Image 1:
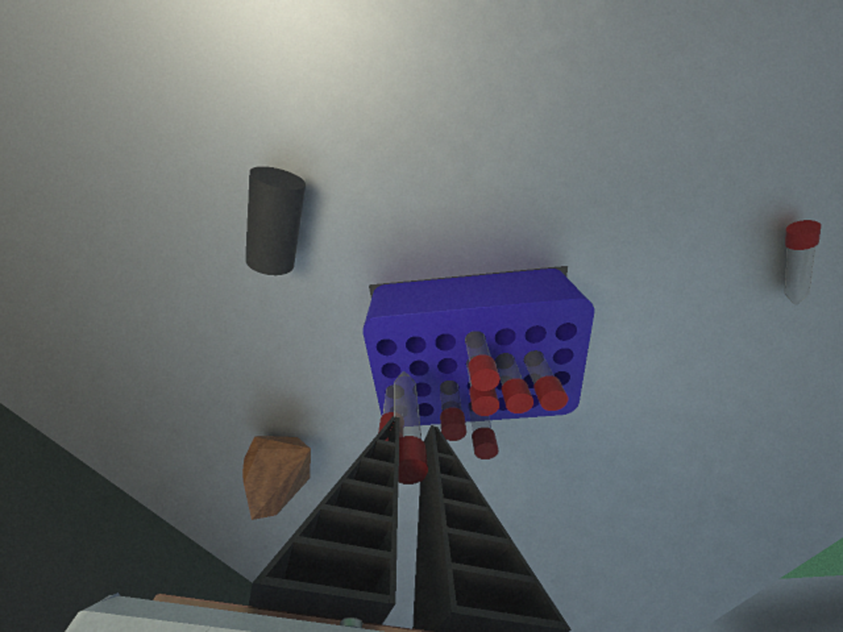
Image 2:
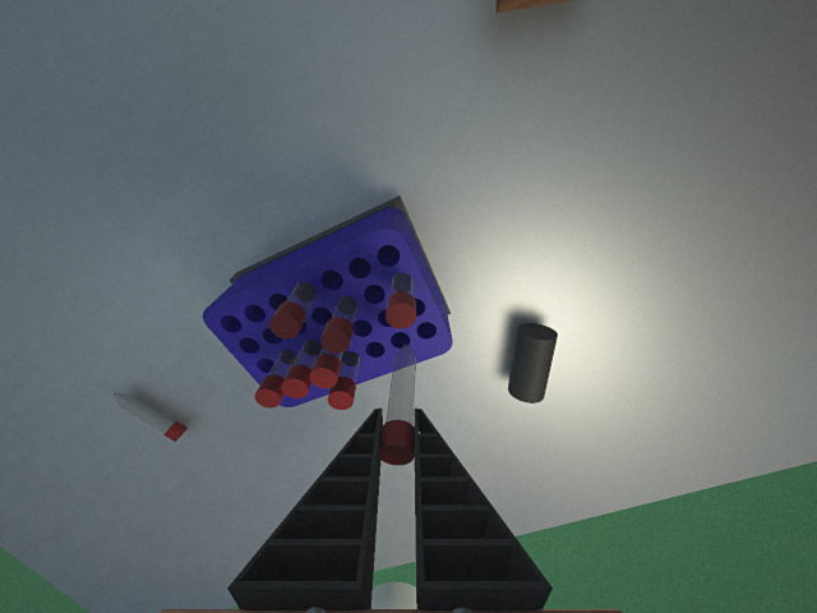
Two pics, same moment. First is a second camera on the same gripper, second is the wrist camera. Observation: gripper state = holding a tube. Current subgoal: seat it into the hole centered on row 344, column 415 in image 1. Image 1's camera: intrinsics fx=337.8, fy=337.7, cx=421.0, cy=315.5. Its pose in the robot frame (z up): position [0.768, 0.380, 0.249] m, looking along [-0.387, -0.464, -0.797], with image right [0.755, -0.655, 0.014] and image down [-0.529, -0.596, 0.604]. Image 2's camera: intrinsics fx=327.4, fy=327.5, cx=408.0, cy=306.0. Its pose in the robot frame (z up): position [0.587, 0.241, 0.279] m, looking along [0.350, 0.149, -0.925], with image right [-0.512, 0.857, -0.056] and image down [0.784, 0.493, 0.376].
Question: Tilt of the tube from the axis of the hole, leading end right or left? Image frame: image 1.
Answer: left
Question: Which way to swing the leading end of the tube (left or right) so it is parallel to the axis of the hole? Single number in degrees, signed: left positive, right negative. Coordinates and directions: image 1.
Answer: -5
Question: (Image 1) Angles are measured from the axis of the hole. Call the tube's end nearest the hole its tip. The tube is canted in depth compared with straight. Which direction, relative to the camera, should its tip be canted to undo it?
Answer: Toward the camera
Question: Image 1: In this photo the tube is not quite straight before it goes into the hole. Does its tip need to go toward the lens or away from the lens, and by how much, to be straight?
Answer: Toward the lens, 4°
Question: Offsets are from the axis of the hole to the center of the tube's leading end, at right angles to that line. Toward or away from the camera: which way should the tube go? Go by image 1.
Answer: Toward the camera
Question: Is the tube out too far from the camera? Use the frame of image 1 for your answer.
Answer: Yes
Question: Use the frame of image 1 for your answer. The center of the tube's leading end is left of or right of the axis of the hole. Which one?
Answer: left
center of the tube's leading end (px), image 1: (403, 373)
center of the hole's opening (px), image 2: (400, 340)
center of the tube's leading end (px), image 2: (406, 346)
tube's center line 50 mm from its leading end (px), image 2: (399, 422)
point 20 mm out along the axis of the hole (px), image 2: (399, 360)
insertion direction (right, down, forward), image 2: [0.00, -0.49, 0.87]
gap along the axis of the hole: 18.2 mm
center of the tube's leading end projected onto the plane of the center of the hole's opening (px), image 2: (406, 328)
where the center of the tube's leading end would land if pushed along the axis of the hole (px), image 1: (405, 354)
